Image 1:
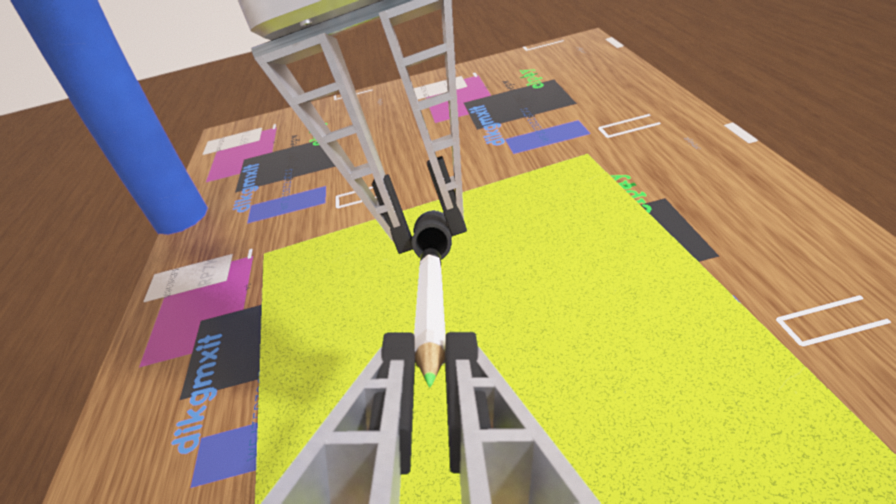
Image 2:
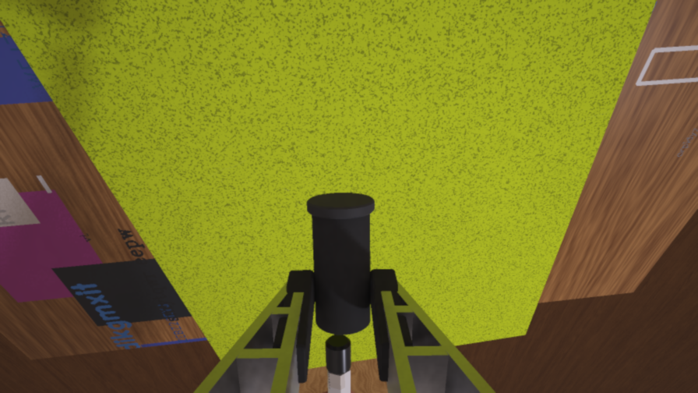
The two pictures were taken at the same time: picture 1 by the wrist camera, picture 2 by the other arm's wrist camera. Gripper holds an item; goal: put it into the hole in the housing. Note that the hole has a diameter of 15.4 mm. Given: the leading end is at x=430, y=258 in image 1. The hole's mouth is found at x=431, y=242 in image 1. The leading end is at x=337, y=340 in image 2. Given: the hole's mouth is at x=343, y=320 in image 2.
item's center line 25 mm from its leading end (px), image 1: x=430, y=273
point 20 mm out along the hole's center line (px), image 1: x=430, y=250
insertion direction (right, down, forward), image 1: [-0.01, -0.18, 0.98]
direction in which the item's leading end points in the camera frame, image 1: [-0.03, -0.24, 0.97]
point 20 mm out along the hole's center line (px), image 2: x=344, y=370
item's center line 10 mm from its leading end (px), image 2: x=338, y=363
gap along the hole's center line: 11 mm
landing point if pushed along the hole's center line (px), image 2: x=337, y=313
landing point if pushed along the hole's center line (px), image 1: x=431, y=253

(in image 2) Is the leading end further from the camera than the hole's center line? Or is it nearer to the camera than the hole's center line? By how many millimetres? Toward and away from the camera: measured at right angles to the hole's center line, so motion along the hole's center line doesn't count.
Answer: further, 5 mm

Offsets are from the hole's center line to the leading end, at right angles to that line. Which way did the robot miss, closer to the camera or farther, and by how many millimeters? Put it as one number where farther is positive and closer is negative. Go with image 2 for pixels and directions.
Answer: +5 mm

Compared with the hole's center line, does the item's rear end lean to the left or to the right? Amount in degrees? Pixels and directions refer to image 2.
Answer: left, 0.1°

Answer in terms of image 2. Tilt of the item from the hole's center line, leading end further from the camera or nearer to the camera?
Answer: nearer
